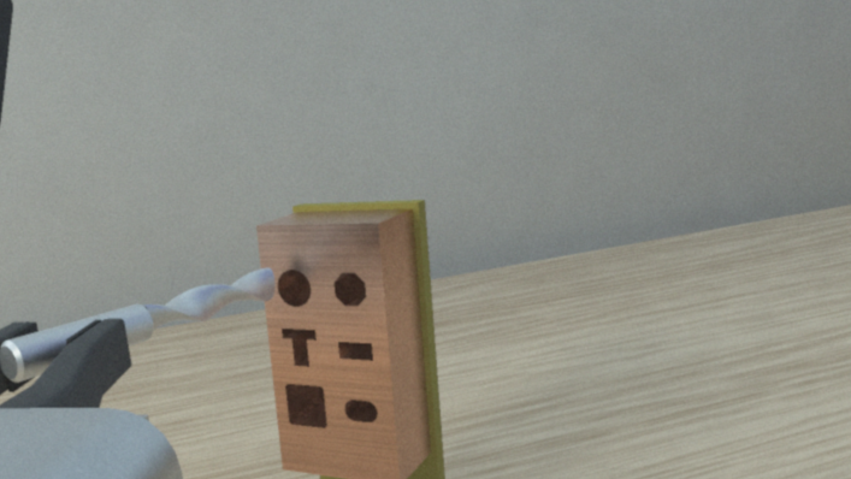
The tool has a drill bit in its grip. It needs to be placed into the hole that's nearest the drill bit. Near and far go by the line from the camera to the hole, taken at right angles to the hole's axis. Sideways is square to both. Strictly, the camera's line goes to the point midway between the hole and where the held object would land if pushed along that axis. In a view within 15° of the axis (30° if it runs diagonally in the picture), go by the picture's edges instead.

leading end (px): [269, 283]
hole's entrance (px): [294, 288]
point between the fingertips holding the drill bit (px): [70, 344]
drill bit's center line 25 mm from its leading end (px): [217, 299]
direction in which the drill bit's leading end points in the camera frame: [0.67, -0.19, 0.72]
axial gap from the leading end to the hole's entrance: 9.9 mm
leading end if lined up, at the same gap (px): [280, 294]
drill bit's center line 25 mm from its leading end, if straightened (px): [230, 301]
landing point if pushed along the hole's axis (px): [283, 277]
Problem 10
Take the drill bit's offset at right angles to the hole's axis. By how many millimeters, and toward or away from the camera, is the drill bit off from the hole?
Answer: 2.0 mm away from the camera.
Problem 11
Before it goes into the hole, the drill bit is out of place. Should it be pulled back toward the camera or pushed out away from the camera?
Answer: Pulled back
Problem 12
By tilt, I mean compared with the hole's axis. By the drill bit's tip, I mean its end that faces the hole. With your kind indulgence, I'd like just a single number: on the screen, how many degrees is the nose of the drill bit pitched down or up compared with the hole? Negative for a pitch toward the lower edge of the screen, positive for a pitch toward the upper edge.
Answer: -5°
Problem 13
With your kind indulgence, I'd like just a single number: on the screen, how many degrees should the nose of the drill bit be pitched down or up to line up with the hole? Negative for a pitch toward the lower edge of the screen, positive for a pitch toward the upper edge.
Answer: +5°
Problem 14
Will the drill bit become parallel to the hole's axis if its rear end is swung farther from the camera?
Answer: no
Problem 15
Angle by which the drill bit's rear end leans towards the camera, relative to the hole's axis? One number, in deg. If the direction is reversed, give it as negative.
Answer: -11
